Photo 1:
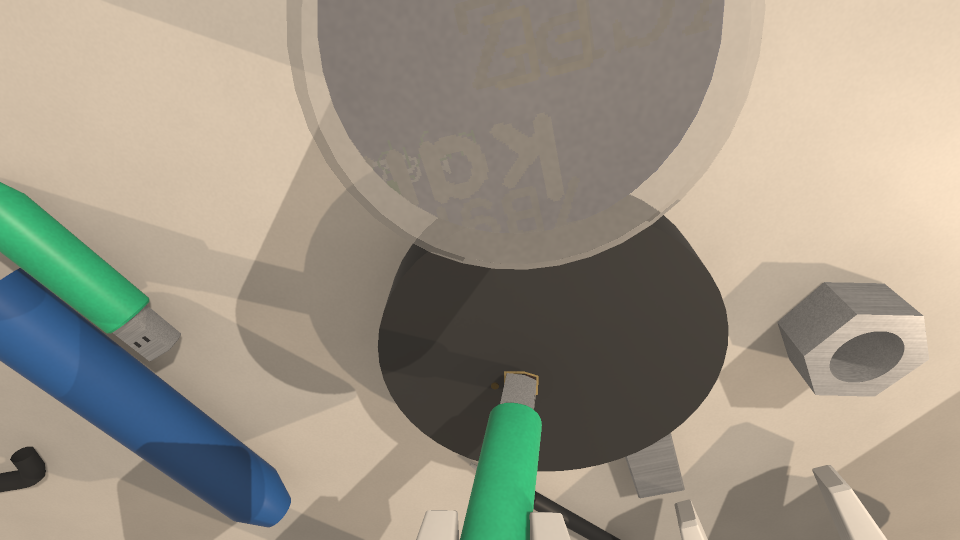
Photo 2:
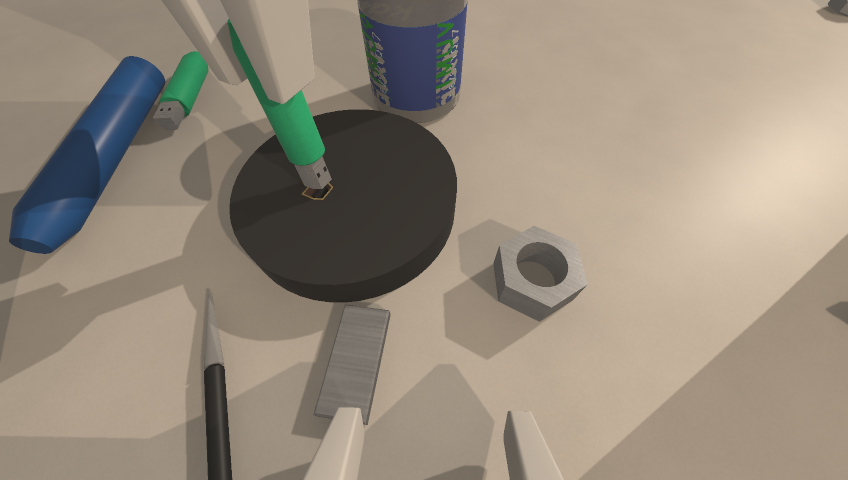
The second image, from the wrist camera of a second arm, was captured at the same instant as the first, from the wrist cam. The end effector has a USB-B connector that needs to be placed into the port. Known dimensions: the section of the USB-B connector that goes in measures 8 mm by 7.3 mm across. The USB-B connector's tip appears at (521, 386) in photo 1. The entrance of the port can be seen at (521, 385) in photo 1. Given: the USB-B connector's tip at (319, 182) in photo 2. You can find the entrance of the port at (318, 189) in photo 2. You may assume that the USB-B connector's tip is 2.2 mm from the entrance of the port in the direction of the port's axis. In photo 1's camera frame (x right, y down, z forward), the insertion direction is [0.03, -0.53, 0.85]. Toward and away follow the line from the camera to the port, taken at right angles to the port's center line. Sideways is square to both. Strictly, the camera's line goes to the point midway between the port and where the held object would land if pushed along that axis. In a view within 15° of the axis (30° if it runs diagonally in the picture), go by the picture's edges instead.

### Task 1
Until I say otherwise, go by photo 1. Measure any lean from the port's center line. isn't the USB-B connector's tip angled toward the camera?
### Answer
no
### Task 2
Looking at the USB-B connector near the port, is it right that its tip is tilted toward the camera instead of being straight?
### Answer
No
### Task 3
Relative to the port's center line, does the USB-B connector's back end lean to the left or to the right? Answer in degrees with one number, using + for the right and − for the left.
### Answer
-8.6
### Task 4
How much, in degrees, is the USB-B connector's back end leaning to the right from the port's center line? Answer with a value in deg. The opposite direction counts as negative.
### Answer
-8.6
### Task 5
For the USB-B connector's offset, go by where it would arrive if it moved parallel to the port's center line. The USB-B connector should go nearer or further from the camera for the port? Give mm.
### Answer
Further, 1.7 mm.
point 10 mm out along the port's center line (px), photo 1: (522, 416)
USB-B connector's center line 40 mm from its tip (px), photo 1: (495, 536)
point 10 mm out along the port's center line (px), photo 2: (310, 170)
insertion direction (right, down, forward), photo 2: [0.02, 0.53, 0.85]
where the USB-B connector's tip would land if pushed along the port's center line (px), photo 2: (321, 186)
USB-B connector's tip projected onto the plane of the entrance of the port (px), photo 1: (520, 380)
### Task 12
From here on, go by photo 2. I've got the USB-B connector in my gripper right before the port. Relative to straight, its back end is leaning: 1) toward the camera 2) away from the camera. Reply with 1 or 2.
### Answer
2
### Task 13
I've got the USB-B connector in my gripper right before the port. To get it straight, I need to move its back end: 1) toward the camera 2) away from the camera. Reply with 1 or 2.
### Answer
1
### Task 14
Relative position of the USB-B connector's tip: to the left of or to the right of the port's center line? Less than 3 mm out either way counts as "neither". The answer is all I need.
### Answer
neither
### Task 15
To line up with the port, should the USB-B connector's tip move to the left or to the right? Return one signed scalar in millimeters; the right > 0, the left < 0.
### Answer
-1.3
